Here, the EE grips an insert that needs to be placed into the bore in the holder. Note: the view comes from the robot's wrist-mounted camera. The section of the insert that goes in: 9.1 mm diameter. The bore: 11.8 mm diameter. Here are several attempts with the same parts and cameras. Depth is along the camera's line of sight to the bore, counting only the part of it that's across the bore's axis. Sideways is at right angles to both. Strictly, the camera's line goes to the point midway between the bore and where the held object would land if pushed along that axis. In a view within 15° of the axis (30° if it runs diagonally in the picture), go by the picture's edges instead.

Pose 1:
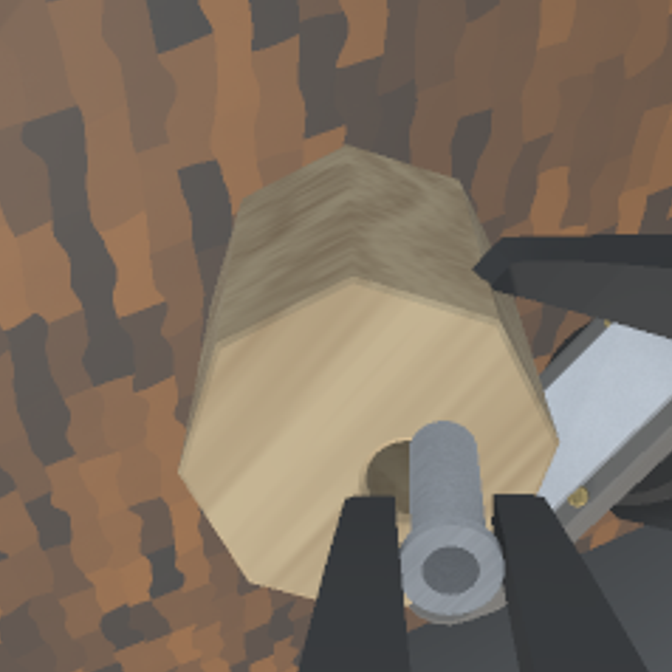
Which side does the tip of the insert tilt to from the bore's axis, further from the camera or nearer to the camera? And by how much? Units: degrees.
1° nearer
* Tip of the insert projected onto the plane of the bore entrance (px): (437, 416)

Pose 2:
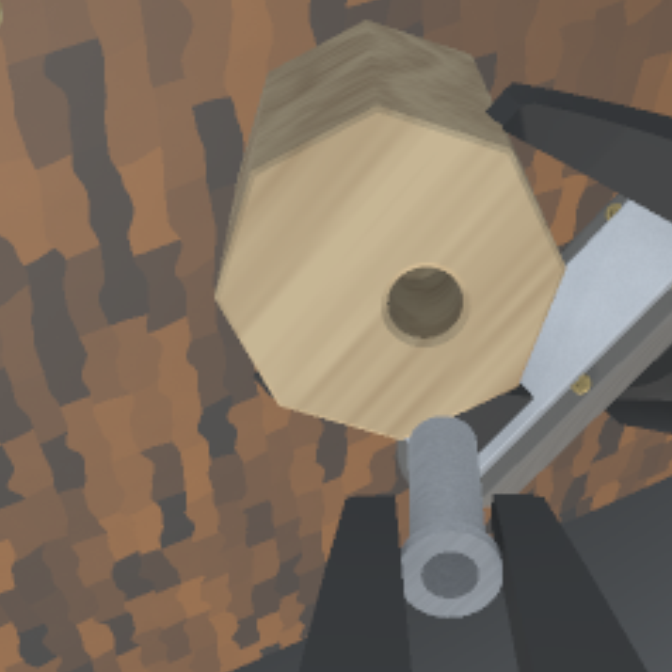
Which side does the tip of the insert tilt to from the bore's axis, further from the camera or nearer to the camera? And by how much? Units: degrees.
3° nearer
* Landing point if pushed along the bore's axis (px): (424, 332)

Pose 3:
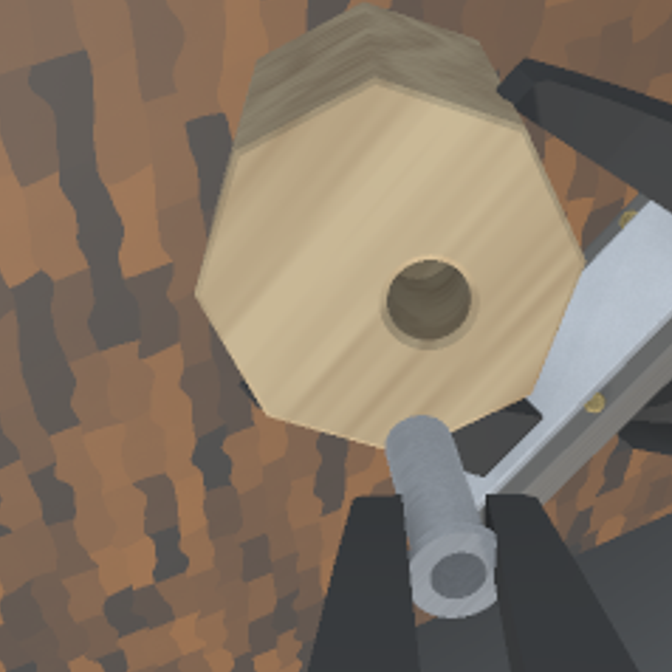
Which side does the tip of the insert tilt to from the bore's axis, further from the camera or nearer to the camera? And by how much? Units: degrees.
7° nearer
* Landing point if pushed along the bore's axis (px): (411, 391)

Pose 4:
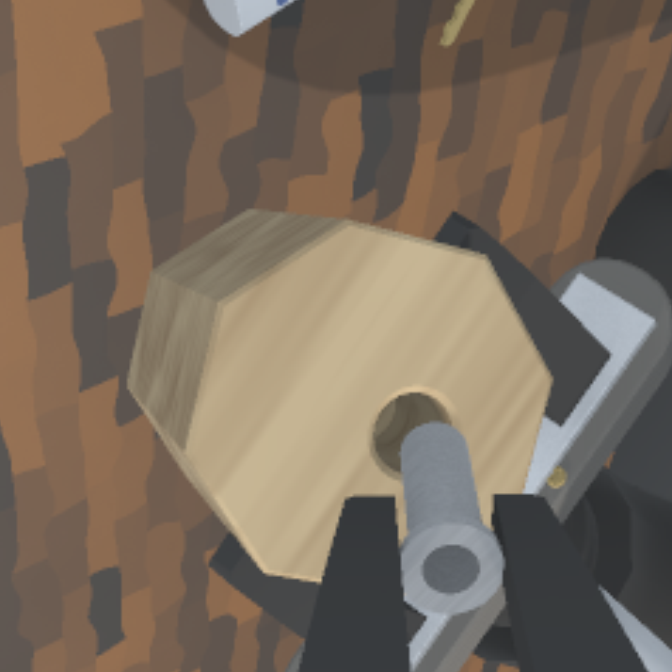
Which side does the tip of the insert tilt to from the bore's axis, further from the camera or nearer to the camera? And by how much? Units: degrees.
4° further
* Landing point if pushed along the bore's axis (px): (404, 436)

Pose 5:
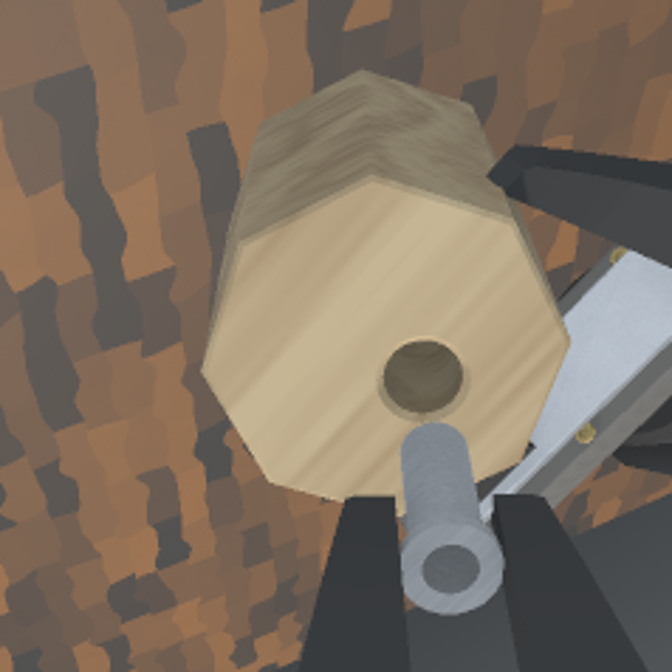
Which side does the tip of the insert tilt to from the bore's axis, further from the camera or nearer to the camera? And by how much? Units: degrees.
0°
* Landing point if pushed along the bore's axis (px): (423, 380)

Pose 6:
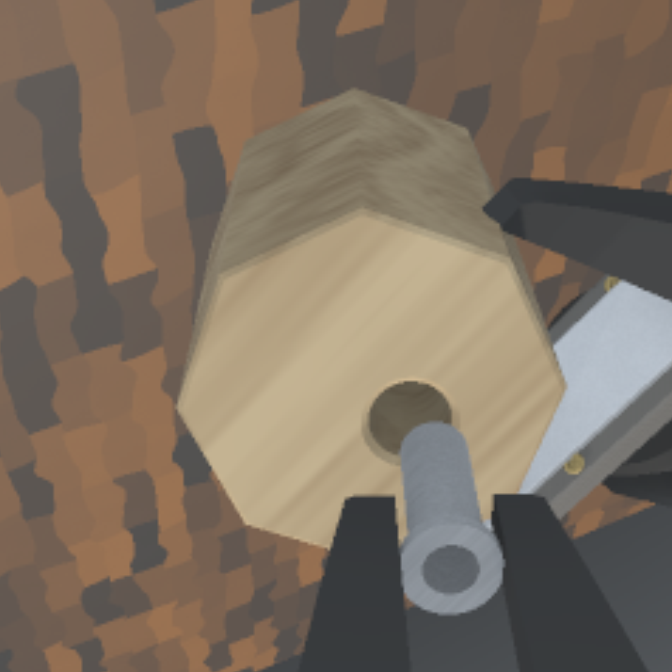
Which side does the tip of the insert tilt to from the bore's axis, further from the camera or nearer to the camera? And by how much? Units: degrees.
0°
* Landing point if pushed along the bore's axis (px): (428, 416)

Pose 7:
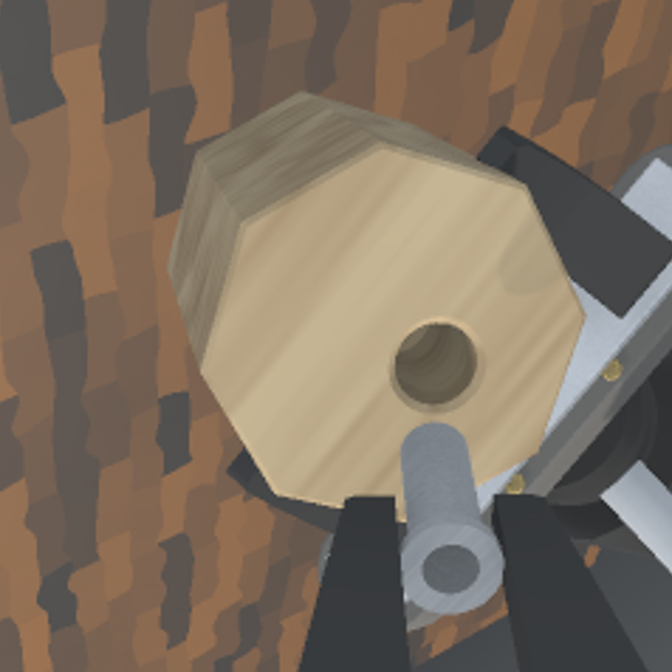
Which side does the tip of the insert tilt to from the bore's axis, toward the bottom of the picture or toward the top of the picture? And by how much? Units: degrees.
7° up
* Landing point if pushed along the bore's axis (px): (414, 425)

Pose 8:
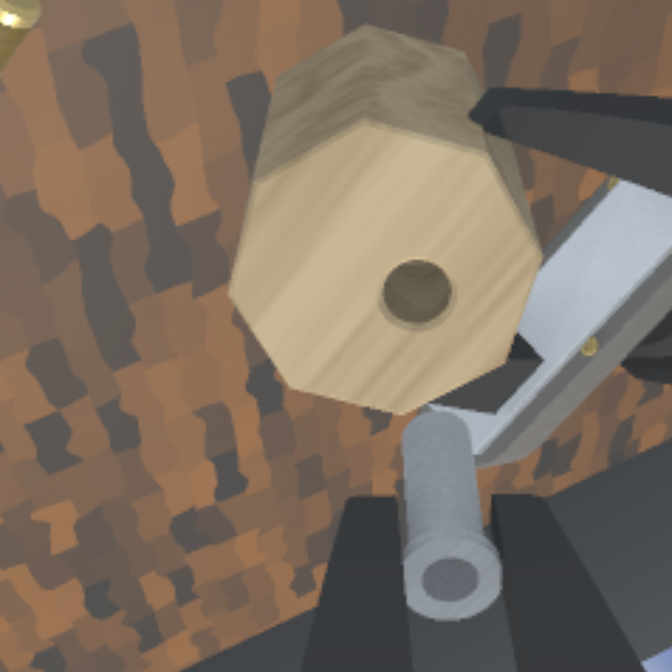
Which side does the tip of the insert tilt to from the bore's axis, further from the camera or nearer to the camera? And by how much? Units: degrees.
5° nearer
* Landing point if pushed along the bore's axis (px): (421, 261)
